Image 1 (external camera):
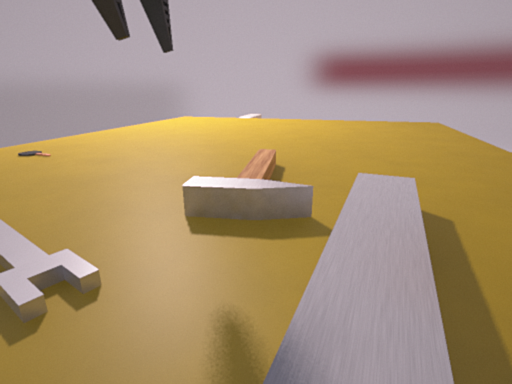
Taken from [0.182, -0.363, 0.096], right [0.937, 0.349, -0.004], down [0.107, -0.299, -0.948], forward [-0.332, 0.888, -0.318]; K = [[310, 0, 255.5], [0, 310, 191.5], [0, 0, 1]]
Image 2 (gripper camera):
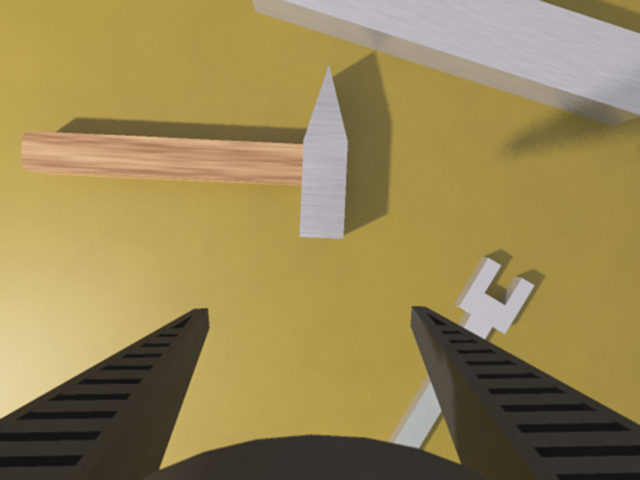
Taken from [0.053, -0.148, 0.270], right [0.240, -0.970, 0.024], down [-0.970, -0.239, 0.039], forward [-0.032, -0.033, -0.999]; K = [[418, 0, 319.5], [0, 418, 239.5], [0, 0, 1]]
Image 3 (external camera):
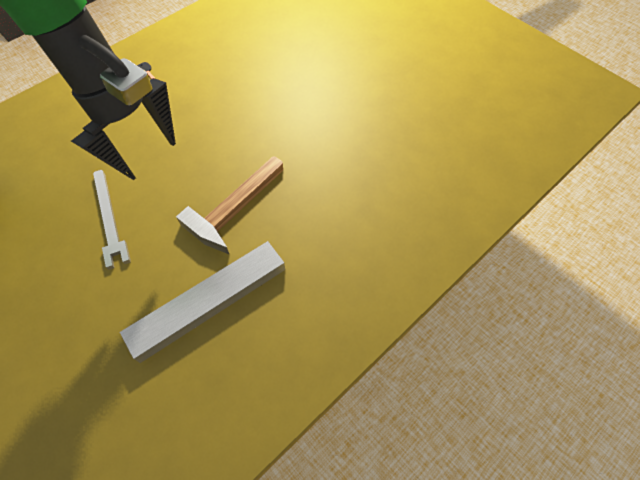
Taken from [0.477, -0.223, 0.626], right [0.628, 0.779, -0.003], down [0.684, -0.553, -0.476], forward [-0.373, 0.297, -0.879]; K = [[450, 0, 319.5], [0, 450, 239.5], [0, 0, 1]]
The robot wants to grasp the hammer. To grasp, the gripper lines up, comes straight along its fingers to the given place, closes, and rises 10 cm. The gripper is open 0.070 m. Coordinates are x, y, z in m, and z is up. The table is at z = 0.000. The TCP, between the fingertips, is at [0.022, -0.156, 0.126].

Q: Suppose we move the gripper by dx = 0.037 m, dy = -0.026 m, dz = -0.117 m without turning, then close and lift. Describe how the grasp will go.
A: A finger hits the hammer on the way in.
